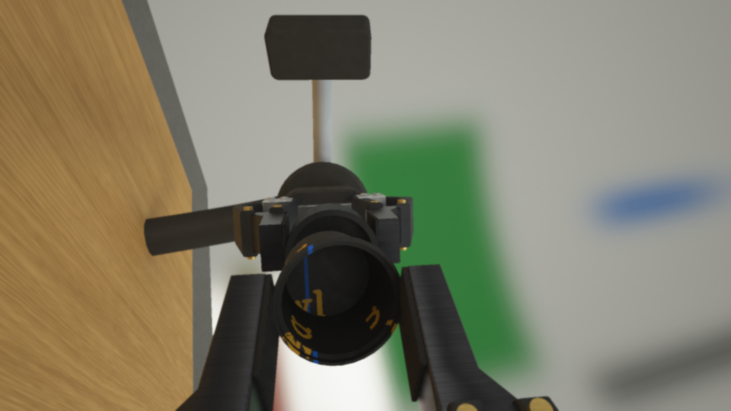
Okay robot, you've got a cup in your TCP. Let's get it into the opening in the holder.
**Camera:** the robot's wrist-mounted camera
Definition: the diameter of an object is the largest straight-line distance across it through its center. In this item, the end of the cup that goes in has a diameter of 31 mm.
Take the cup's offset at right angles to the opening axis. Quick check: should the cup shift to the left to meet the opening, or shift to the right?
It should shift to the right.

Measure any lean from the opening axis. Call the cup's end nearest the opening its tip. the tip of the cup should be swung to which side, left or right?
right

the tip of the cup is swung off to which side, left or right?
left
